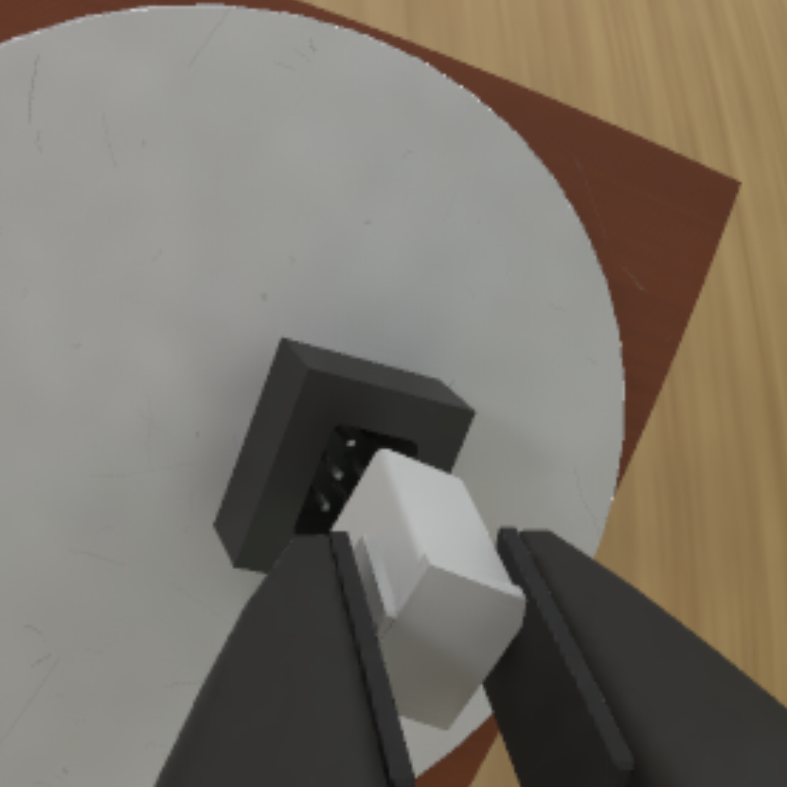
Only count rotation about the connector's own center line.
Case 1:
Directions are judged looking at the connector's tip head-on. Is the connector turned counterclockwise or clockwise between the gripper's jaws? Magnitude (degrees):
Counterclockwise, 24 deg

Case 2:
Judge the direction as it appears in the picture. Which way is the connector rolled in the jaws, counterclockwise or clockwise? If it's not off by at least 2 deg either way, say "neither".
Clockwise

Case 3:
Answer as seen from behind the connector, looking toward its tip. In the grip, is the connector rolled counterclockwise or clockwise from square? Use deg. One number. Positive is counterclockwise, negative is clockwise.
-24
